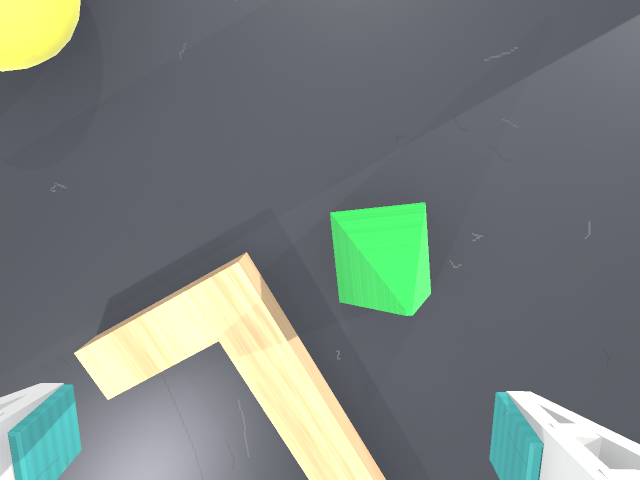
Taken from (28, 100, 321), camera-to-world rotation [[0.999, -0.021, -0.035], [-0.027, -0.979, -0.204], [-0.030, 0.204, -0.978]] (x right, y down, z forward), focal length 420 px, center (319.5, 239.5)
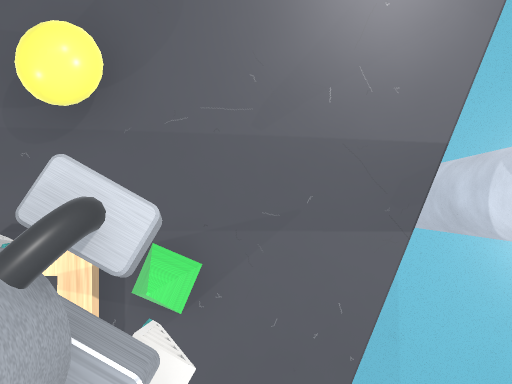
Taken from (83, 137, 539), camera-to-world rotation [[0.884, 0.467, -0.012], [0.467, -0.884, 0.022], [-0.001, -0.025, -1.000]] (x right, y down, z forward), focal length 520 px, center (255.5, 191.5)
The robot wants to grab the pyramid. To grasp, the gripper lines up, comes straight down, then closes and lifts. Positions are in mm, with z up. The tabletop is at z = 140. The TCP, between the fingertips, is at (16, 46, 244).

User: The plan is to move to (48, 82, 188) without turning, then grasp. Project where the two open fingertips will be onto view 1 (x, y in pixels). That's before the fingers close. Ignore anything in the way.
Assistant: (264, 205) and (534, 207)

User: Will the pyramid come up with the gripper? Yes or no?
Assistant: No

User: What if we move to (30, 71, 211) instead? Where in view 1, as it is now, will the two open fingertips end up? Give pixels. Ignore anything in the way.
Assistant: (186, 260) and (503, 262)

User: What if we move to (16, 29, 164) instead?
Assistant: (202, 331) and (414, 334)
